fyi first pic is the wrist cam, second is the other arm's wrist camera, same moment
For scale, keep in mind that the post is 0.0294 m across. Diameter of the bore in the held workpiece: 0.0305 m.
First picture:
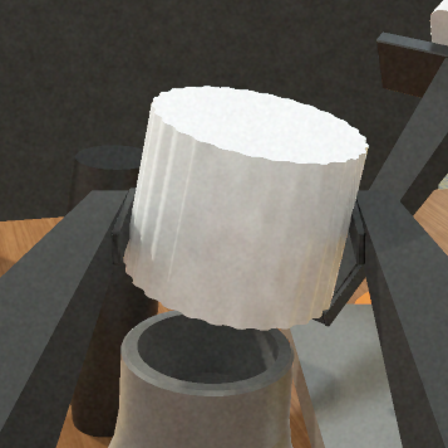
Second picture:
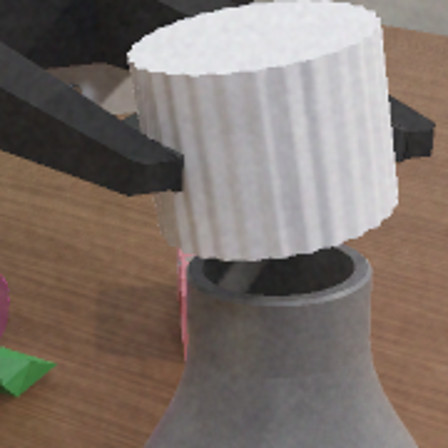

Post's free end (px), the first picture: (208, 345)
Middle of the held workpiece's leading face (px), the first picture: (228, 273)
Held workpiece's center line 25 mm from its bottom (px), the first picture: (257, 137)
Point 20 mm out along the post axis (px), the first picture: (214, 235)
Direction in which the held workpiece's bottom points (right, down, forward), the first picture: [-0.20, 0.95, 0.23]
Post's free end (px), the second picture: (278, 265)
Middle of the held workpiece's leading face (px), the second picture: (278, 208)
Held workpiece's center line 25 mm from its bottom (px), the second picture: (255, 52)
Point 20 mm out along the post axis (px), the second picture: (278, 145)
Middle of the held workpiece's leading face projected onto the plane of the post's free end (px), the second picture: (278, 277)
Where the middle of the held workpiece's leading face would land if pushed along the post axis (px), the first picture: (225, 334)

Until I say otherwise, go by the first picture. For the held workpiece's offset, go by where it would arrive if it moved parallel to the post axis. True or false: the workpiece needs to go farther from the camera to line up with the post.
False

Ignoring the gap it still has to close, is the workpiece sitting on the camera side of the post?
No

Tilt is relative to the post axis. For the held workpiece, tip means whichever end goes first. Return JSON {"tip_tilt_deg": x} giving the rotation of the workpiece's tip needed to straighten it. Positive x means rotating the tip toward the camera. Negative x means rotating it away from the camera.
{"tip_tilt_deg": 2}

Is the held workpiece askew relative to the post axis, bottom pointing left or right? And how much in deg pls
Left, 8 degrees

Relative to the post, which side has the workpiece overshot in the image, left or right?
Right

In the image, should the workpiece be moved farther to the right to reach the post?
No
